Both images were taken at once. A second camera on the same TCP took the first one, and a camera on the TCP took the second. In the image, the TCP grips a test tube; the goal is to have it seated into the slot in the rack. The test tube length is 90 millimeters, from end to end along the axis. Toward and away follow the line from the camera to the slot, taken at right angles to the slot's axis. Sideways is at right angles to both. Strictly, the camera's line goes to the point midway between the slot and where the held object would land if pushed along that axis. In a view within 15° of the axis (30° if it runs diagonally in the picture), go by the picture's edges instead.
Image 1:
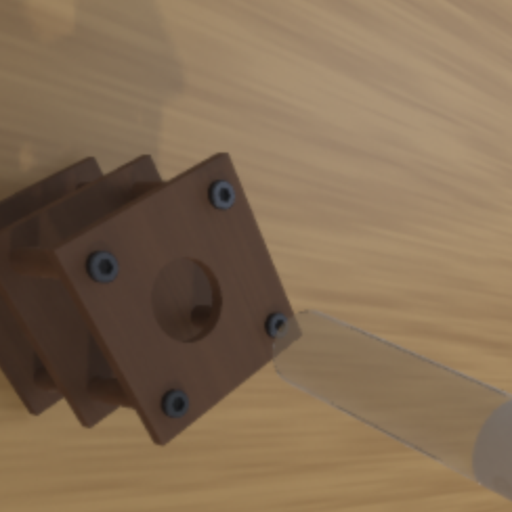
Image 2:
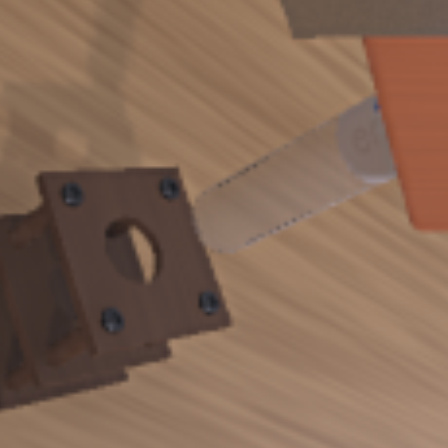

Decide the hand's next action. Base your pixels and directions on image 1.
Tilt the test tube's rear end 12 degrees up in the image and 6 degrees farther from the camera, pivoting on its leading end. Shift the test tube 5.5 mm up in the image and 1.3 mm closer to the camera. Then guide it straight in.

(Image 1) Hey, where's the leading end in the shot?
(302, 346)

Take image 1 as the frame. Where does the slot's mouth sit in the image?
(188, 300)

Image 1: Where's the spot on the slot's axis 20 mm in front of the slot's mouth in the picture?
(266, 308)

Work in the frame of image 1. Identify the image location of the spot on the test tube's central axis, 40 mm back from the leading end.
(480, 432)

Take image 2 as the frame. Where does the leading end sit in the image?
(218, 221)

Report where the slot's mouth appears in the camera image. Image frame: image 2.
(133, 250)

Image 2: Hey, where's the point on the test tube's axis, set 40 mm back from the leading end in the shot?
(350, 153)

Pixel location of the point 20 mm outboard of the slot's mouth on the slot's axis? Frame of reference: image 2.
(193, 211)

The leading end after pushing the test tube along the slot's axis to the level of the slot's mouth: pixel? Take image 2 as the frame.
(134, 275)

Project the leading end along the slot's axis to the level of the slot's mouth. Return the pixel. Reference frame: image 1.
(192, 332)
